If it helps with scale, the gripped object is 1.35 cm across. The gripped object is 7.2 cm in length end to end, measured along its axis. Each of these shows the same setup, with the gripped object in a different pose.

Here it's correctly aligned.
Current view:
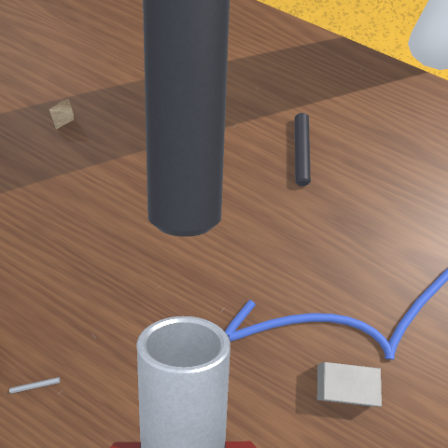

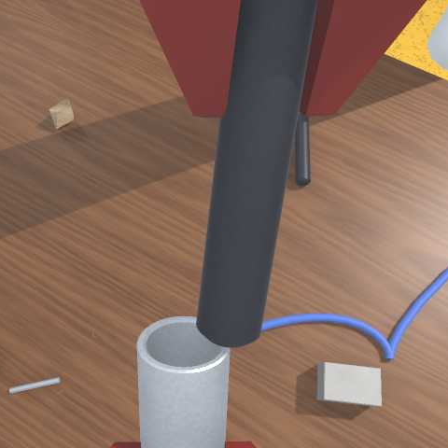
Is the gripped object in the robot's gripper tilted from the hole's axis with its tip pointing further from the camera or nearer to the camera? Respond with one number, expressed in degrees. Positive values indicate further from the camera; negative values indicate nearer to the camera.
-2

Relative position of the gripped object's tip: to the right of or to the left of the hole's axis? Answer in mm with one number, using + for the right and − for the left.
9.0

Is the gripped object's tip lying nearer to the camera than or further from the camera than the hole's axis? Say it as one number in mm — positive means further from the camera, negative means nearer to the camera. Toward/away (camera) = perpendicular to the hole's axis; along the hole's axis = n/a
2.2

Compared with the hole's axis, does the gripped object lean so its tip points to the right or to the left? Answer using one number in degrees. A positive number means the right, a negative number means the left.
-5

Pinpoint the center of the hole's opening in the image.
x=183, y=340

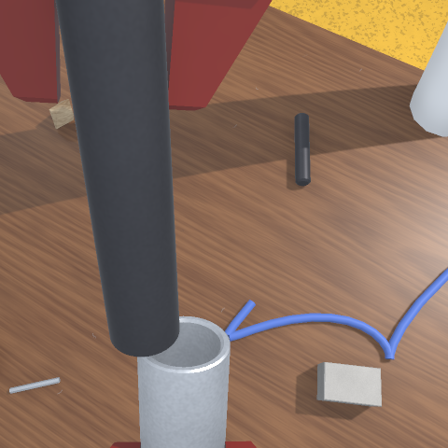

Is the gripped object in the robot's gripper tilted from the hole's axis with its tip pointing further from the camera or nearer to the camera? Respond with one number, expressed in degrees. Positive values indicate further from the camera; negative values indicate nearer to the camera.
11

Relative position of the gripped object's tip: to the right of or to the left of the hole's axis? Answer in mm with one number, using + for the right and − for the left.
-7.6

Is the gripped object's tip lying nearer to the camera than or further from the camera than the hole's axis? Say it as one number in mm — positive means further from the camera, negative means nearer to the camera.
-3.2

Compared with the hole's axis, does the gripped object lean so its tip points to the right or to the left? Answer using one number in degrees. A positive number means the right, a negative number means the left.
3

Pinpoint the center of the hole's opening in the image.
x=183, y=340

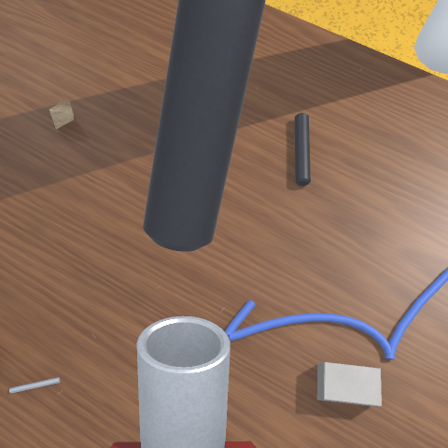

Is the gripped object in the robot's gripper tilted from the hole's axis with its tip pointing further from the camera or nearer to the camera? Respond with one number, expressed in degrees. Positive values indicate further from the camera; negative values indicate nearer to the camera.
0

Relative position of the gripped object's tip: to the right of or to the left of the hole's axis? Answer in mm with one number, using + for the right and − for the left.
-1.5

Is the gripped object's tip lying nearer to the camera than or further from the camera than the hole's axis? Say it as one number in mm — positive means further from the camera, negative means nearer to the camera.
1.6

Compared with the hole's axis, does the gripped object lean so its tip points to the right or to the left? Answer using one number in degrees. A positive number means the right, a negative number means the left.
-10

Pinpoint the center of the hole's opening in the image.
x=183, y=340

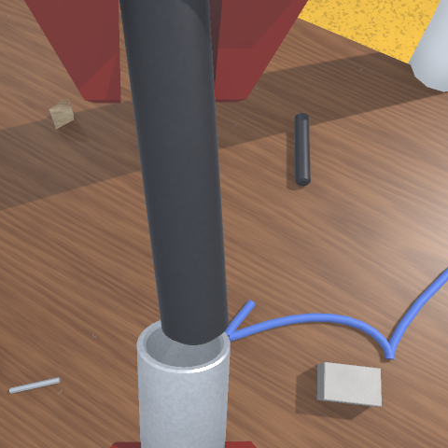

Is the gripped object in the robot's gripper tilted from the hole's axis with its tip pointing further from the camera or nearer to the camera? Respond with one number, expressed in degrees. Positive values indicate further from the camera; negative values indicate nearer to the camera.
1

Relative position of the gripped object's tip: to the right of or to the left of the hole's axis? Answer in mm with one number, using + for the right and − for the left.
2.4

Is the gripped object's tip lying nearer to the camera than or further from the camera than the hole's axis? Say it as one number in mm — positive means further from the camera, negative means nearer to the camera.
-0.6

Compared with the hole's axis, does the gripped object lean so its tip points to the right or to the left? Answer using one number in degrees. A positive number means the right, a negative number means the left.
5

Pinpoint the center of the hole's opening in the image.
x=183, y=340

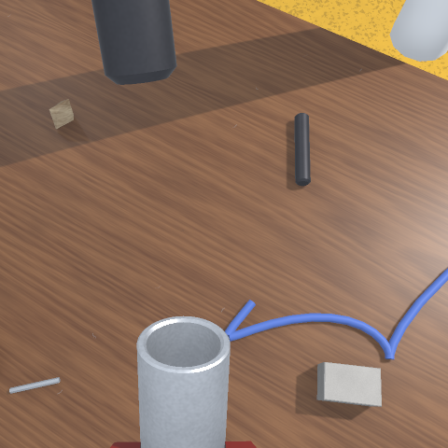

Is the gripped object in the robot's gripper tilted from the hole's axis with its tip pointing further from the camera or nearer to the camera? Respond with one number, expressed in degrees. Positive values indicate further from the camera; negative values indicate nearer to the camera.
1

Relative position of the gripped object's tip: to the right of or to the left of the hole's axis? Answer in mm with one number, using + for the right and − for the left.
-7.6

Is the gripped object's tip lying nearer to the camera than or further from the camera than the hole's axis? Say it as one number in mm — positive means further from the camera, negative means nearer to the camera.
11.7

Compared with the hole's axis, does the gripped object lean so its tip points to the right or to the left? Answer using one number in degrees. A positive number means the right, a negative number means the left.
7

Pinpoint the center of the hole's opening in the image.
x=183, y=340

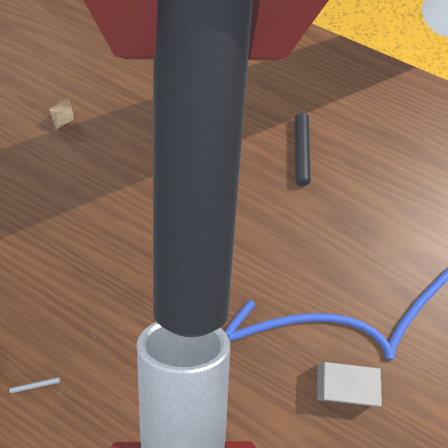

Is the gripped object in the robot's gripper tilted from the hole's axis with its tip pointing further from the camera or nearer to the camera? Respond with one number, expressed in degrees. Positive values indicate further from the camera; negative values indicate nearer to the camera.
2

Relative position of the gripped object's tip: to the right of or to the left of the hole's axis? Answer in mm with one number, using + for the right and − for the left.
1.2

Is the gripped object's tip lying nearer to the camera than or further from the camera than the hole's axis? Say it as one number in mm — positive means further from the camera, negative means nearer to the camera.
-8.1

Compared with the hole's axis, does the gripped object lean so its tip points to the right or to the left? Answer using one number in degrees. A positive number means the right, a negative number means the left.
-1

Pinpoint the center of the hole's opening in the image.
x=183, y=340

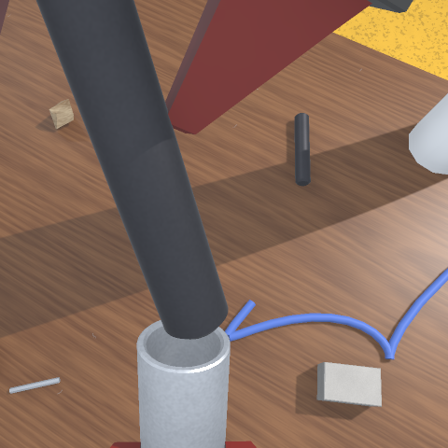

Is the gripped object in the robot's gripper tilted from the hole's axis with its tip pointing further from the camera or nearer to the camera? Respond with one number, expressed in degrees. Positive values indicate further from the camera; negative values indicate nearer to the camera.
5

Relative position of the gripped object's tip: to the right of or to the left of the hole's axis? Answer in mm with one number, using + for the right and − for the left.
2.9

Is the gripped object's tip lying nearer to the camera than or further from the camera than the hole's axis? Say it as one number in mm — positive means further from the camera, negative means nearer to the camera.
0.1

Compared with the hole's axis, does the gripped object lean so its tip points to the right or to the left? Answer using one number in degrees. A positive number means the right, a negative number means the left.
17

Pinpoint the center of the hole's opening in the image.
x=183, y=340
